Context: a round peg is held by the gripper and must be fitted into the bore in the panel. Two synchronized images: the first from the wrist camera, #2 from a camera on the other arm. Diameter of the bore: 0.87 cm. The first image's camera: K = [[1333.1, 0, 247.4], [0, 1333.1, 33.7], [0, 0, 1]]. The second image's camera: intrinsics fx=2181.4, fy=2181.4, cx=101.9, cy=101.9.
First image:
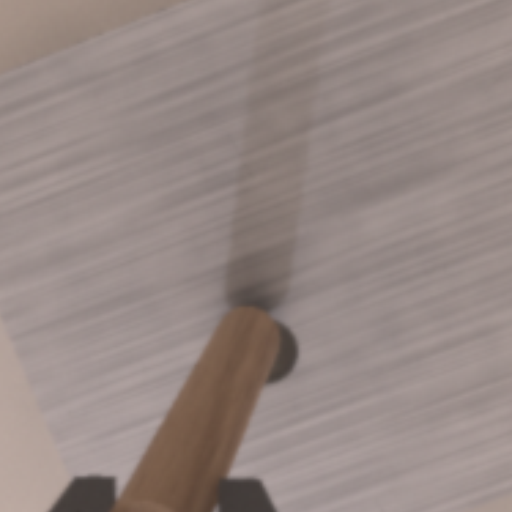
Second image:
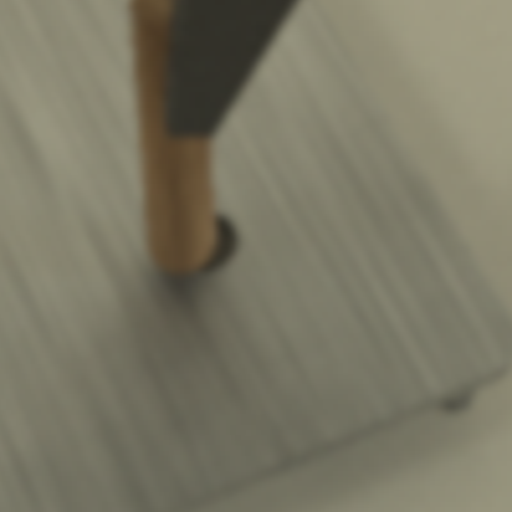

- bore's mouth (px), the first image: [264, 351]
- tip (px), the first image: [247, 338]
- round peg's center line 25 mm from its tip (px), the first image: [213, 409]
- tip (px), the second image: [180, 242]
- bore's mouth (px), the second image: [202, 240]
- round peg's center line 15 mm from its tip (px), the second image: [178, 189]
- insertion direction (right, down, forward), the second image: [0.01, 0.55, 0.84]
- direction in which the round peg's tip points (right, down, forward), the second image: [0.05, 0.45, 0.89]
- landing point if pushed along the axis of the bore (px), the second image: [179, 255]
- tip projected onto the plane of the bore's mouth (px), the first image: [248, 329]

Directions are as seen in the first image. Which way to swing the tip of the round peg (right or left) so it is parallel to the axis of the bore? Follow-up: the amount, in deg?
left, 6°

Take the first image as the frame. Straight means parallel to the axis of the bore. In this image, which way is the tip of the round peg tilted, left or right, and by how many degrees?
Right, 6 degrees

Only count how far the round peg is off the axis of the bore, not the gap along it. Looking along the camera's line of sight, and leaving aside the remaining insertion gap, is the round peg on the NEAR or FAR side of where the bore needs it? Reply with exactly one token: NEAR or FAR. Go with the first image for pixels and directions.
NEAR

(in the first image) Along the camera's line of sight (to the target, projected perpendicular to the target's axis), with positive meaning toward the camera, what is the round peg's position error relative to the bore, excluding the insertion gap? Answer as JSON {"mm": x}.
{"mm": 2.6}

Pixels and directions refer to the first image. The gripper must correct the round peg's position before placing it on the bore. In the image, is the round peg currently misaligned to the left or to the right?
To the left

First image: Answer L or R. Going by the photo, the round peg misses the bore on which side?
L

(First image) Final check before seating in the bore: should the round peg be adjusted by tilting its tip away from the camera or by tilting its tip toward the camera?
It should be adjusted by tilting its tip 2° toward the camera.

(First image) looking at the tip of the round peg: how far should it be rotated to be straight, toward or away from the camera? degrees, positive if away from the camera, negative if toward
-2°

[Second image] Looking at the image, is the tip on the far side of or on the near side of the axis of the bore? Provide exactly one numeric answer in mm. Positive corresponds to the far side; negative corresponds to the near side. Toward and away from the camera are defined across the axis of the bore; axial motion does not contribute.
-2.2

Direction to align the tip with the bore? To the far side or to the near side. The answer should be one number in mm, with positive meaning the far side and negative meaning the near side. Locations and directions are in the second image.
+2.2
